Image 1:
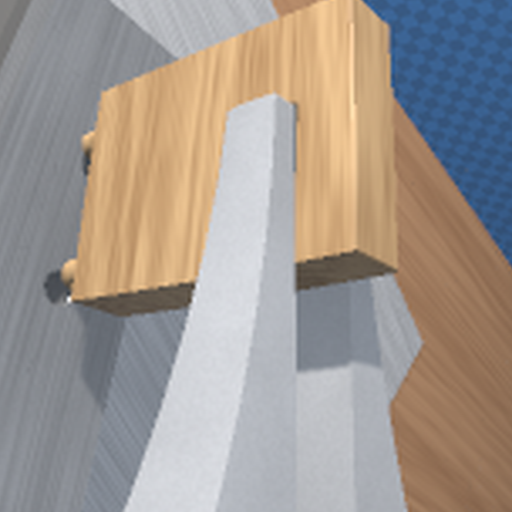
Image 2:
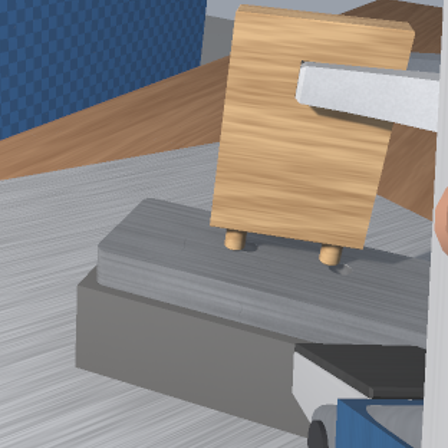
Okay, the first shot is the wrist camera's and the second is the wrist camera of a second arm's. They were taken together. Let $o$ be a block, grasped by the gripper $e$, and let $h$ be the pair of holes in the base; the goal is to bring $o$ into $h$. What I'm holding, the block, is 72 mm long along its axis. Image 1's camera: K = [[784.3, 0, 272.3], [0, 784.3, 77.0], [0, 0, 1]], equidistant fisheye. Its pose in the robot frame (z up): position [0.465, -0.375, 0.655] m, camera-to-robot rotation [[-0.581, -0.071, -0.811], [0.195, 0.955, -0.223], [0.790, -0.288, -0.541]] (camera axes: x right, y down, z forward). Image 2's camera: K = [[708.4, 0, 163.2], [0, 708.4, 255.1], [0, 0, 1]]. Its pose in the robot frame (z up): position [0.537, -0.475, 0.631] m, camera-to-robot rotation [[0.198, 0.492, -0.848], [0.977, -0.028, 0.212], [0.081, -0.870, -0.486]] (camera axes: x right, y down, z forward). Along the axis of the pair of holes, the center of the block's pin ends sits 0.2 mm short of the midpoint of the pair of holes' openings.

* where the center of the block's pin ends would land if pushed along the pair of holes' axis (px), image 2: [281, 254]
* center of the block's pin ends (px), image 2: [281, 254]
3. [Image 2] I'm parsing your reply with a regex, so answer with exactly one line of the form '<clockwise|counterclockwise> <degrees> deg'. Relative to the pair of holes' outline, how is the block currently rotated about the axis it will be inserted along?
counterclockwise 9 deg
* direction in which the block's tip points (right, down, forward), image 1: [-0.79, 0.29, 0.54]
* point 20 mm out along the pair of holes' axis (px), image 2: [304, 199]
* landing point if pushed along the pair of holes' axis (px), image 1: [80, 209]
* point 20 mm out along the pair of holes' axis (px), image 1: [141, 208]
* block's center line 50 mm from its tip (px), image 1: [265, 156]
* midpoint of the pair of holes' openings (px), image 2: [292, 257]
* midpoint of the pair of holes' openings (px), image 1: [77, 225]
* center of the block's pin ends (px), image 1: [81, 209]
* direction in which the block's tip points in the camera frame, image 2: [-0.08, 0.87, 0.48]
